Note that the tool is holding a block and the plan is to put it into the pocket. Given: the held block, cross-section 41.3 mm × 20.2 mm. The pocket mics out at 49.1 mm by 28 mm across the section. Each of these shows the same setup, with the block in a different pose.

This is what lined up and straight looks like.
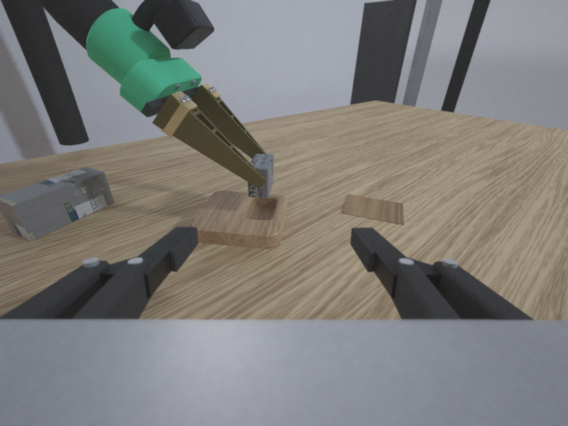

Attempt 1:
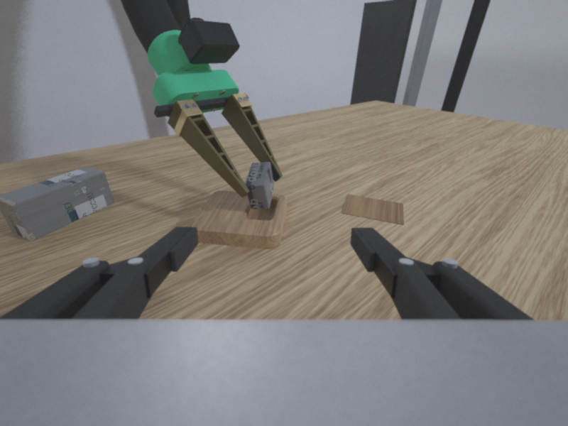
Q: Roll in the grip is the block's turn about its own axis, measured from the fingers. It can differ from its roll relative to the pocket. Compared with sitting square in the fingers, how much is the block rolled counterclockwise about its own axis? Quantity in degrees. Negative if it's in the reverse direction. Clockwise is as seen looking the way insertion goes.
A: +32
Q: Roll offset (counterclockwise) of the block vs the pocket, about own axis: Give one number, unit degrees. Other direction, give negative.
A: 0
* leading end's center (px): (263, 196)
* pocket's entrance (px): (262, 206)

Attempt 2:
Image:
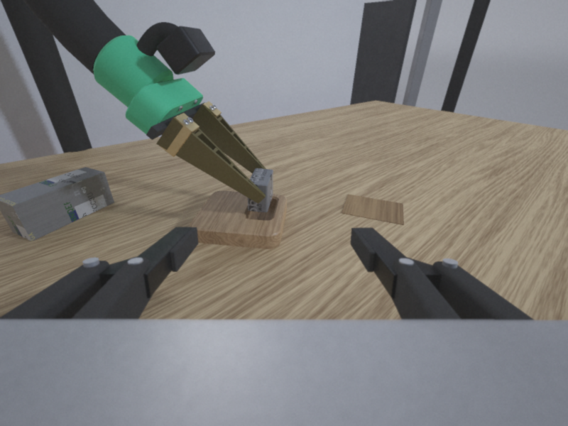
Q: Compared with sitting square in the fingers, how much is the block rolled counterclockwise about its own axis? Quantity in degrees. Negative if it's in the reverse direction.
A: 0
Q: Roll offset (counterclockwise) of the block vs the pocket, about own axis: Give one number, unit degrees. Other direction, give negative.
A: 0
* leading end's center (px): (261, 202)
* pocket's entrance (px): (262, 206)

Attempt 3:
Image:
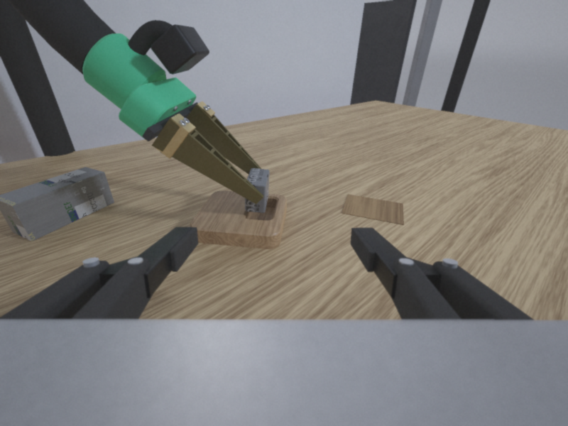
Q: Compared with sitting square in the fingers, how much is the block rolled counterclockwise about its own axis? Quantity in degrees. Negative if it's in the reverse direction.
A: 0
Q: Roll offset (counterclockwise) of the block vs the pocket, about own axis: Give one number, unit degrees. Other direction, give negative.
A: +3
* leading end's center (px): (257, 202)
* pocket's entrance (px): (262, 206)

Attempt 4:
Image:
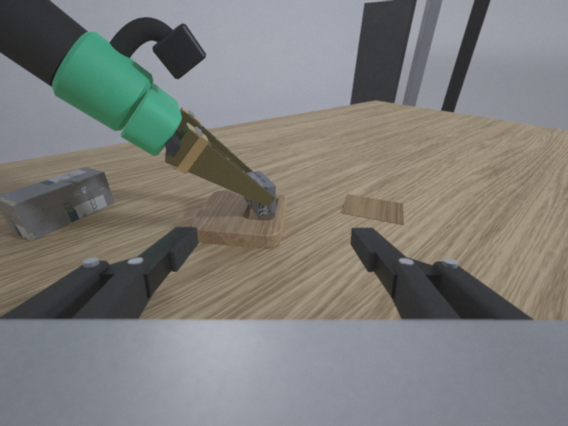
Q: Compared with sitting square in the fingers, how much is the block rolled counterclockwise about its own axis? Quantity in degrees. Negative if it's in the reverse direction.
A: +6
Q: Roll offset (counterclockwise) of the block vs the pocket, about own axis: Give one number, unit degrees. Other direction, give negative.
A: +32
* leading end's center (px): (259, 205)
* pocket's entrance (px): (262, 206)

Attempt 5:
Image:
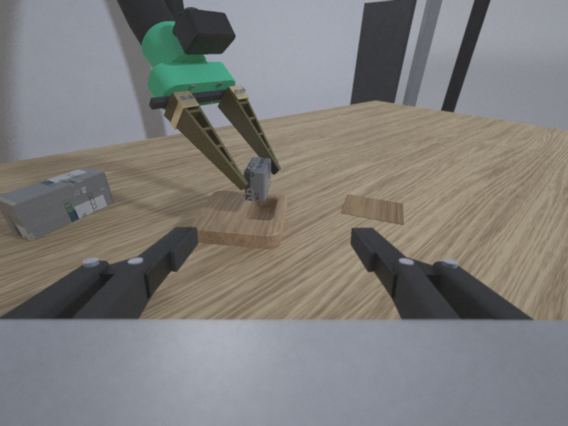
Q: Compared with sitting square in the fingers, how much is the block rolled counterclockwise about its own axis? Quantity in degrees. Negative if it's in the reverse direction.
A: +31
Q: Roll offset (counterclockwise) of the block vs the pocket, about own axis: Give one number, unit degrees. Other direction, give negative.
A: 0
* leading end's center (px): (258, 192)
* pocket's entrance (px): (262, 206)

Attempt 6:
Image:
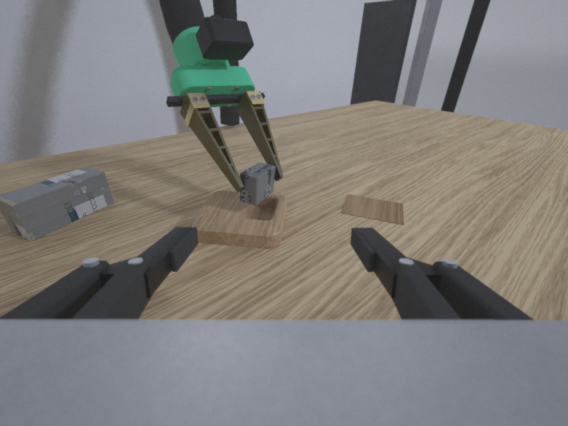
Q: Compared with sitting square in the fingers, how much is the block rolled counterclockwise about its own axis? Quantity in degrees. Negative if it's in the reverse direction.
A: +26
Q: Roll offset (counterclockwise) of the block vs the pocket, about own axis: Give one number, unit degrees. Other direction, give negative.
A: -18
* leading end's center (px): (257, 196)
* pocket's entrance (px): (262, 206)

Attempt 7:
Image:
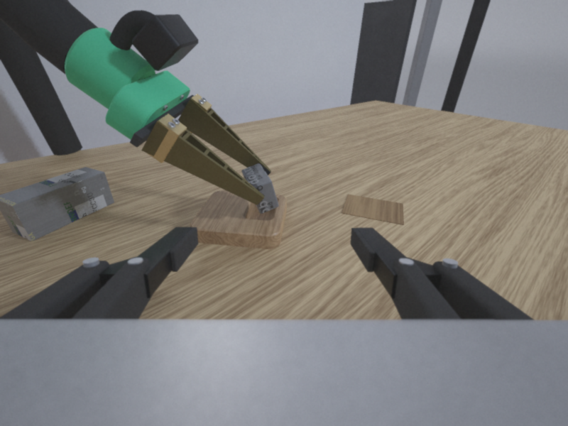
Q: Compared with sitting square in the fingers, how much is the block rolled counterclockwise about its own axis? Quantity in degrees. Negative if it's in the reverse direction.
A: +25
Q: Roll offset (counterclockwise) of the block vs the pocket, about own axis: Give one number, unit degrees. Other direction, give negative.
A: +26
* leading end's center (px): (263, 199)
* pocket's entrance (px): (262, 206)
